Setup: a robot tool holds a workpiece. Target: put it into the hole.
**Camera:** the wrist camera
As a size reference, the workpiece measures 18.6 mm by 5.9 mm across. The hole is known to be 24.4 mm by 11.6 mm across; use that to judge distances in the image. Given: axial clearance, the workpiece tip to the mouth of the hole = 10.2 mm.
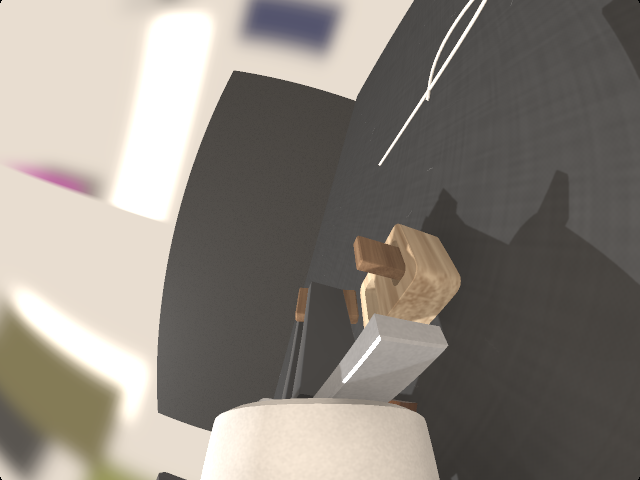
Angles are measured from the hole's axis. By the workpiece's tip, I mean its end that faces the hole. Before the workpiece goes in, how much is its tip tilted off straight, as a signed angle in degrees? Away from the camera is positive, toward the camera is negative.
-11°

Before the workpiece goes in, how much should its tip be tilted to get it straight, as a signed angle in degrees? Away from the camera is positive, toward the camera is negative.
+11°

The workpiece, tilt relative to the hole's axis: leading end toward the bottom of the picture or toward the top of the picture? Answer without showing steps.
up

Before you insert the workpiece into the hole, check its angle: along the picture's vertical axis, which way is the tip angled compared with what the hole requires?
Up

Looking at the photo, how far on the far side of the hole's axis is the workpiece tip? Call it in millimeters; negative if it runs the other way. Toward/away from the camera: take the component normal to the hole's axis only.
-8.7

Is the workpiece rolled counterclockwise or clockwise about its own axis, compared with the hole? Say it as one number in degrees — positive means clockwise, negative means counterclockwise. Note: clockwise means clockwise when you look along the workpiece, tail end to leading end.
-7

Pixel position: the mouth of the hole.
(371, 299)

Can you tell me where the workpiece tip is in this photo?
(356, 306)

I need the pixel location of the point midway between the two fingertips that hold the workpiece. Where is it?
(320, 300)

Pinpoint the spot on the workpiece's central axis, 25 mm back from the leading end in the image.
(303, 304)

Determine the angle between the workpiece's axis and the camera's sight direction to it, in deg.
82 degrees

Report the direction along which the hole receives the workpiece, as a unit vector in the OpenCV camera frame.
[0.95, 0.26, 0.14]

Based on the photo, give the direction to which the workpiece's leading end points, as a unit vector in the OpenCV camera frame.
[1.00, 0.05, -0.01]

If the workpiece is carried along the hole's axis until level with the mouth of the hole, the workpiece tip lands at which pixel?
(375, 310)
